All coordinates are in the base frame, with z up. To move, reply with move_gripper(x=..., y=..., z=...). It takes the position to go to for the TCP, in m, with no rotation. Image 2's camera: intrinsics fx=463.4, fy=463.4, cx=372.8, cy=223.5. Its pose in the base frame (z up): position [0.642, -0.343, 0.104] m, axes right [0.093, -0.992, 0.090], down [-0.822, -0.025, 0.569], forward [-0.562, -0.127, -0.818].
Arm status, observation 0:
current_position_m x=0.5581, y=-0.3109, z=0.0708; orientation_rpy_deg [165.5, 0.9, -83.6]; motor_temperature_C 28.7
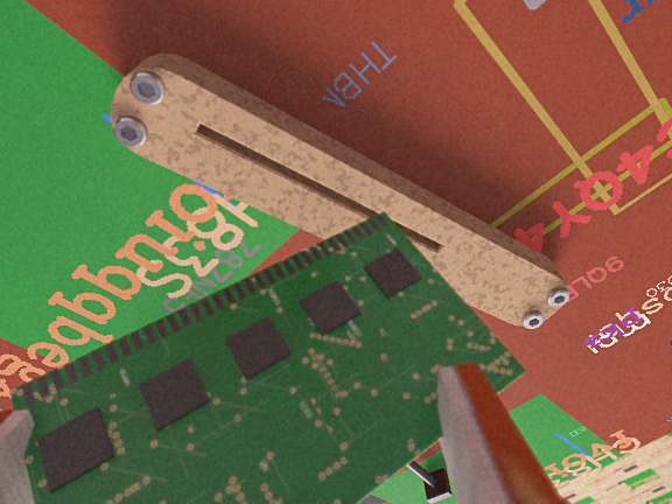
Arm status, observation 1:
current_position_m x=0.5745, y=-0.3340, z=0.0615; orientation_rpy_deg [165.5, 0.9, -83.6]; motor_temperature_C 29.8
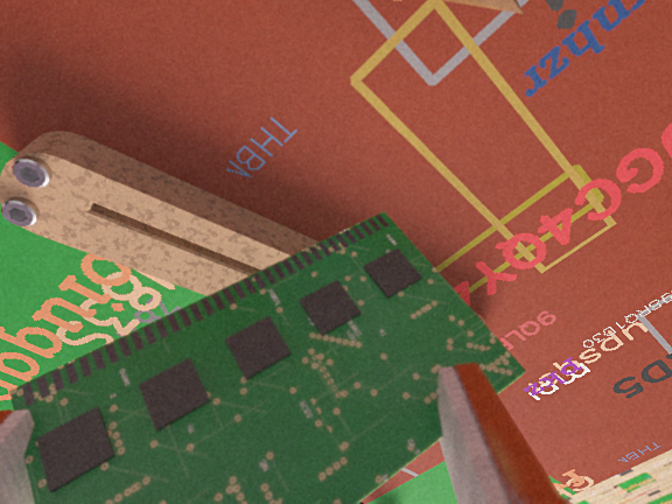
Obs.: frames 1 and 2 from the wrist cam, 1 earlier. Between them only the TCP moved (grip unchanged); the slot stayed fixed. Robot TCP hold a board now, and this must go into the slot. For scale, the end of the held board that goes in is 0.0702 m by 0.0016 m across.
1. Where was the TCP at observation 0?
x=0.5581, y=-0.3109, z=0.0708
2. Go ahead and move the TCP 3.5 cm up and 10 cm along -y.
move_gripper(x=0.5745, y=-0.4340, z=0.0965)
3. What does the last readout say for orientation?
[165.5, 0.9, -83.6]
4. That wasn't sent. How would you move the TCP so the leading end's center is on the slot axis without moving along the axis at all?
move_gripper(x=0.5564, y=-0.3305, z=0.0615)
